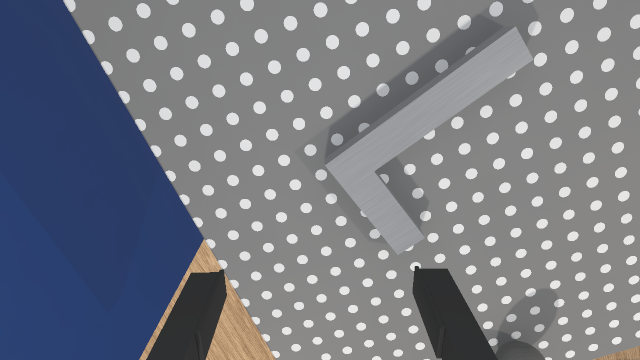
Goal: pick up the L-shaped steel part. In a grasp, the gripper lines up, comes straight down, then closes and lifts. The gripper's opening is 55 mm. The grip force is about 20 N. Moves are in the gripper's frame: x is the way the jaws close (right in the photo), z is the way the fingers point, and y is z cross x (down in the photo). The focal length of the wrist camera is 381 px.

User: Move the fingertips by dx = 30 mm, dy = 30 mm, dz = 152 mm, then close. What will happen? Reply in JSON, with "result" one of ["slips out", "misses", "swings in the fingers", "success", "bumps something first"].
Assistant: {"result": "swings in the fingers"}

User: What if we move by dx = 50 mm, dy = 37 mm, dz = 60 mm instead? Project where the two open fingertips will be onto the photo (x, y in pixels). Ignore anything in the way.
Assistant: (365, 267) and (480, 265)

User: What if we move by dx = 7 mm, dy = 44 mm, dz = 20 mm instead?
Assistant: (266, 344) and (409, 342)
